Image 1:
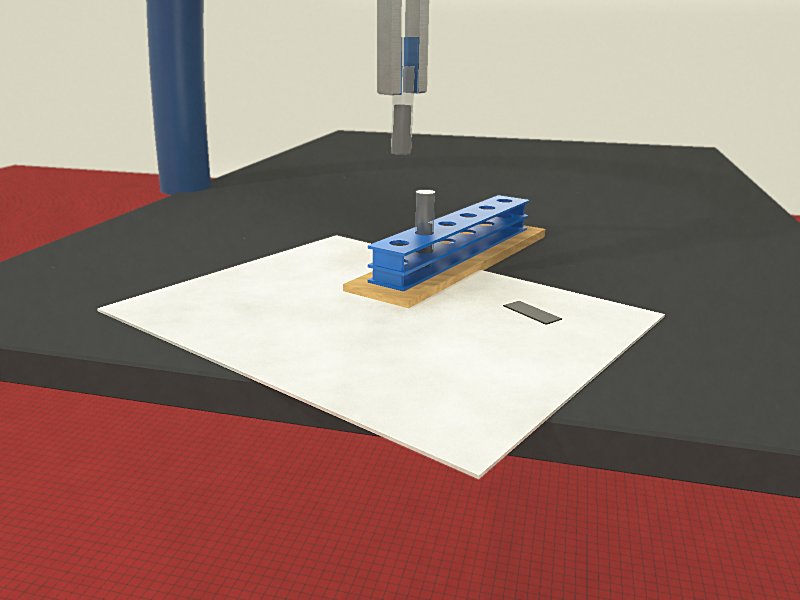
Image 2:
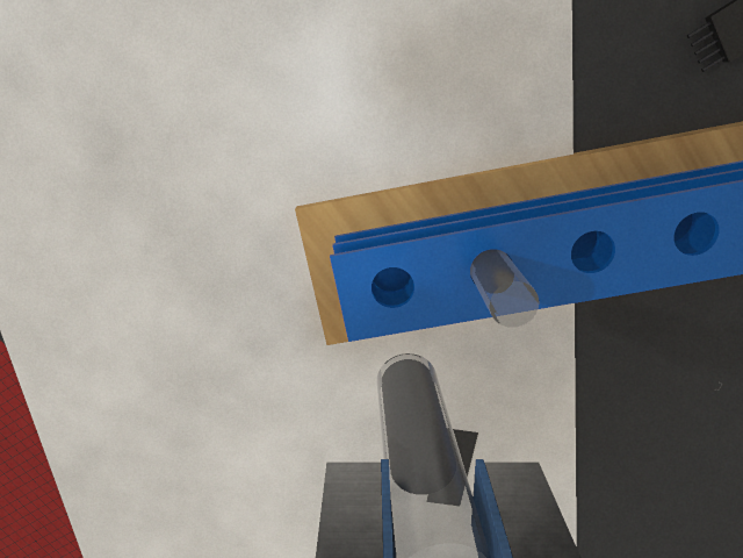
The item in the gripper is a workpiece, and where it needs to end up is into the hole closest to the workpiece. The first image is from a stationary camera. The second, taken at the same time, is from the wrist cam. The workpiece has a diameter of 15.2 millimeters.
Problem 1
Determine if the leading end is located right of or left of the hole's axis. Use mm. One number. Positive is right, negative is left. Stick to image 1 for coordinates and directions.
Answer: 0.3
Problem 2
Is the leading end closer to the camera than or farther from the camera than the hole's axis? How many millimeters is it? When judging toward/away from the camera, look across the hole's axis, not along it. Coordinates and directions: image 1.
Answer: farther, 1.0 mm
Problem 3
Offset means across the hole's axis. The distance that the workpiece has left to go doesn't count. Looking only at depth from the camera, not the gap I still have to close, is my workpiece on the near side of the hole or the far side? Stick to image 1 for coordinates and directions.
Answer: It's on the far side.
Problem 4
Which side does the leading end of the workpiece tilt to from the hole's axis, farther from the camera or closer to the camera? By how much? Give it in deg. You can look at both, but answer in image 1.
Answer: closer, 1°
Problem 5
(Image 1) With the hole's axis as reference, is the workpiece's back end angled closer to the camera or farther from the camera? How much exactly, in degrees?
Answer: farther, 1°
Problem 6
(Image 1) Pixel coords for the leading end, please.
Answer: (400, 153)
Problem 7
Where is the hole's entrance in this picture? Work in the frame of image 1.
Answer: (399, 243)
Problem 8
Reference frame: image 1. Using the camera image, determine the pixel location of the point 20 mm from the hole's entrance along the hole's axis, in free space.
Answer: (399, 217)
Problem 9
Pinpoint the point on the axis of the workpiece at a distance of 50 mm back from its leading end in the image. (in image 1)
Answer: (403, 83)
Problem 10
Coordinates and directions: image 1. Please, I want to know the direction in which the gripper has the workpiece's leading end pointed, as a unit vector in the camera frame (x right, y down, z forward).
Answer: [-0.04, 0.94, 0.34]
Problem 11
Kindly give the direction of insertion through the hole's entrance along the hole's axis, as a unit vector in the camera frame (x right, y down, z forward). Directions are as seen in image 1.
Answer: [-0.01, 0.93, 0.36]
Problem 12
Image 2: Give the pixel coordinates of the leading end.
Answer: (406, 378)
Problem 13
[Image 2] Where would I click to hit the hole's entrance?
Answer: (392, 287)
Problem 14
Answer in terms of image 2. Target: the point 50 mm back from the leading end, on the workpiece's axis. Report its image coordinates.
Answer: (434, 525)
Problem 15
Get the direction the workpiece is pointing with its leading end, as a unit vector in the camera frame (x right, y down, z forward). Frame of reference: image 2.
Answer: [-0.04, -0.33, 0.94]
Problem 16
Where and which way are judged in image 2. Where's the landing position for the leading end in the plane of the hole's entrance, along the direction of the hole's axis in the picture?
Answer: (395, 286)
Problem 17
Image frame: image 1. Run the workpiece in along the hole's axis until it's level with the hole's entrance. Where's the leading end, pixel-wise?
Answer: (399, 242)
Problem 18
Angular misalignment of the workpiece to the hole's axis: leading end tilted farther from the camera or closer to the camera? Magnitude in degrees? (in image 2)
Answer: 0°
